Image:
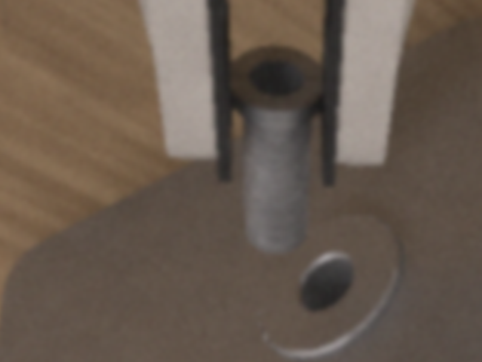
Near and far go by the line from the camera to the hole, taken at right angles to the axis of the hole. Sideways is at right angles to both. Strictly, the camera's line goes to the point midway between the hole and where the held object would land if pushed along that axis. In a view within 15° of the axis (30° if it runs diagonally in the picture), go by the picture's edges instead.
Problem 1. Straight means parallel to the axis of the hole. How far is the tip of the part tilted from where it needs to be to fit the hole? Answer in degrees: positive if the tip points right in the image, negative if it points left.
-30°
